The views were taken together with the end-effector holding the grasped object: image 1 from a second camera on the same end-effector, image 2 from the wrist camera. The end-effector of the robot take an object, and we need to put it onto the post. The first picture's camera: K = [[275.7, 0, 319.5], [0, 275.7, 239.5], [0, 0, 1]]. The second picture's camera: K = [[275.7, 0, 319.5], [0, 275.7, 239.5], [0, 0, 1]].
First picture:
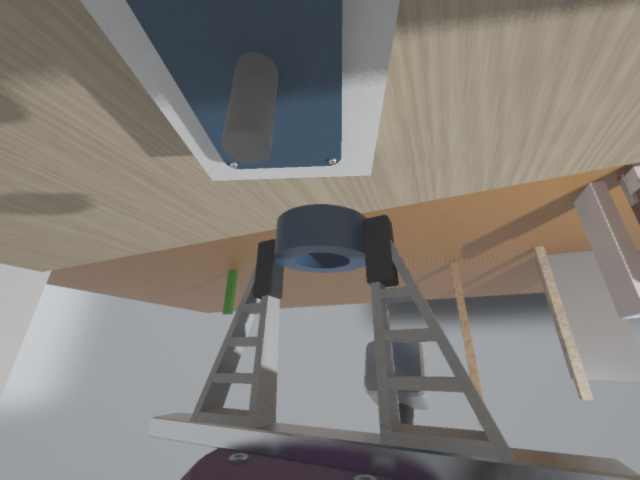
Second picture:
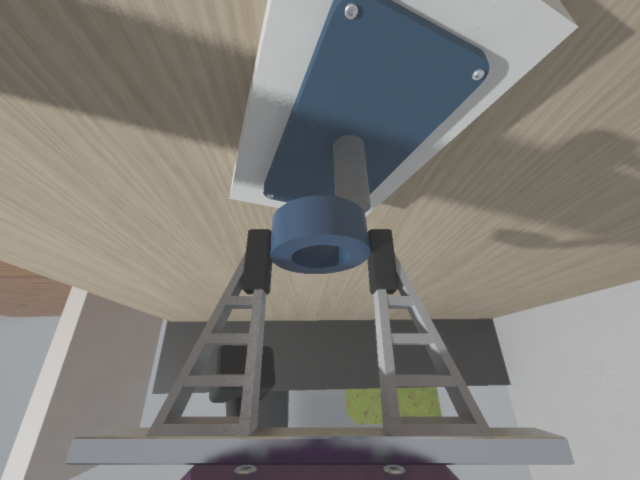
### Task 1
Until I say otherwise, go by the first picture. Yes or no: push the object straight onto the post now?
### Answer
No. Tilt the object's rear end 2.1° to the near side, pivoting on its leading end. Shift the object 29.3 mm left and 11.8 mm to the near side. Then guide it straight on.
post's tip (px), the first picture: (246, 148)
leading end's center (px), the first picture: (322, 225)
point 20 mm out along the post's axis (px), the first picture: (240, 197)
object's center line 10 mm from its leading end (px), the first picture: (322, 250)
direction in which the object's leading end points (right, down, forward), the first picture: [0.02, -0.94, 0.35]
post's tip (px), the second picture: (353, 207)
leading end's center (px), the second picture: (318, 222)
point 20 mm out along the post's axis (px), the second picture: (356, 245)
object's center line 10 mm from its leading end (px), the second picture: (320, 246)
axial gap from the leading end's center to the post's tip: 22.1 mm
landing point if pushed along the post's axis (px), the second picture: (318, 173)
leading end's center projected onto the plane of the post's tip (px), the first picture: (322, 176)
